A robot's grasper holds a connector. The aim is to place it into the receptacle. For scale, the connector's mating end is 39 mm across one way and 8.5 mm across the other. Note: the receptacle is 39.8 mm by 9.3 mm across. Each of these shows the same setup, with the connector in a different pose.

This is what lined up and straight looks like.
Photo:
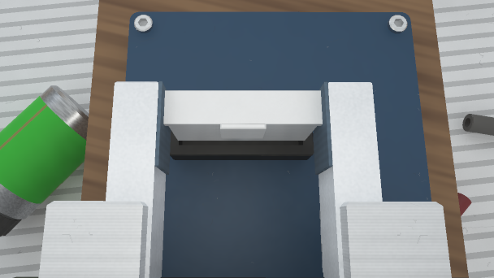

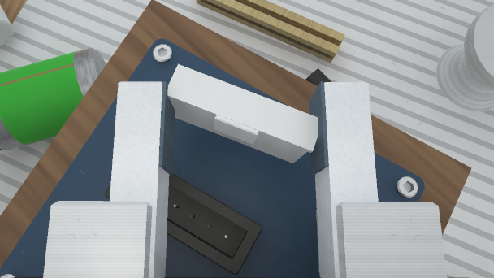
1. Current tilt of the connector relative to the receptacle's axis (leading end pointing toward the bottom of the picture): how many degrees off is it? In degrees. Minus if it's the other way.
1
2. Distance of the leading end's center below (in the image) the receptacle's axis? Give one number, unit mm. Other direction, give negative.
-25.2
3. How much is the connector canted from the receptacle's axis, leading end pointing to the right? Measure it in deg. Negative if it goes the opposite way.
-3
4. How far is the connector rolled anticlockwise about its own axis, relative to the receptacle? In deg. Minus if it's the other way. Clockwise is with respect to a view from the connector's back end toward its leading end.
9
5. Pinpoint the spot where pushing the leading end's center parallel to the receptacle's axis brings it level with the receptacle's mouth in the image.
[238, 129]
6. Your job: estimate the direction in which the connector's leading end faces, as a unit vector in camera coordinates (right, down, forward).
[-0.05, 0.24, 0.97]
